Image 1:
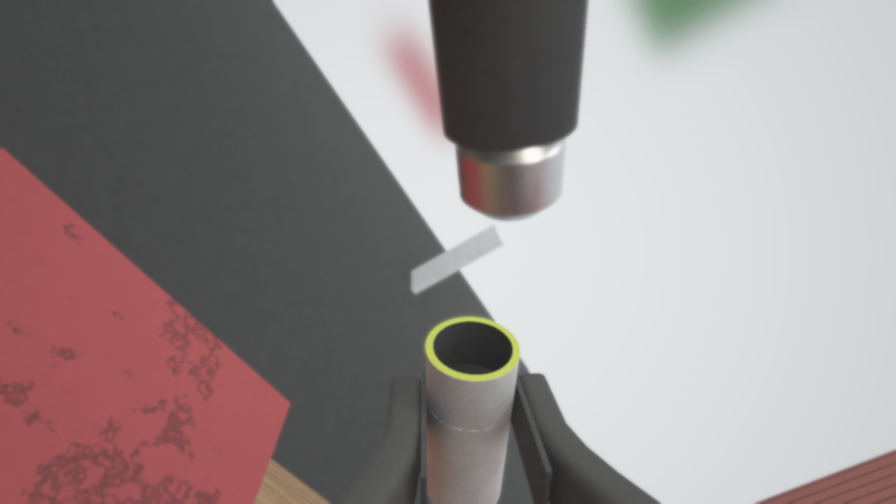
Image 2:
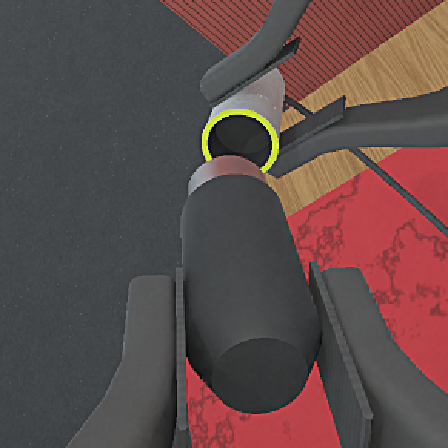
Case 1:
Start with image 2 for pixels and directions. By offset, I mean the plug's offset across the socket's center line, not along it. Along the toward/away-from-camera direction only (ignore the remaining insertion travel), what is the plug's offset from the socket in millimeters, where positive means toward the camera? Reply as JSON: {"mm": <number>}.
{"mm": 6.1}
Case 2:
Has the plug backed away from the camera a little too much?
No
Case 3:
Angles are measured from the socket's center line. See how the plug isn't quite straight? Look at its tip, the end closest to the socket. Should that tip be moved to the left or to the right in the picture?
Right
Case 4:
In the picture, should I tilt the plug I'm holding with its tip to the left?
No
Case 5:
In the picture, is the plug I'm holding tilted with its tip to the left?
Yes
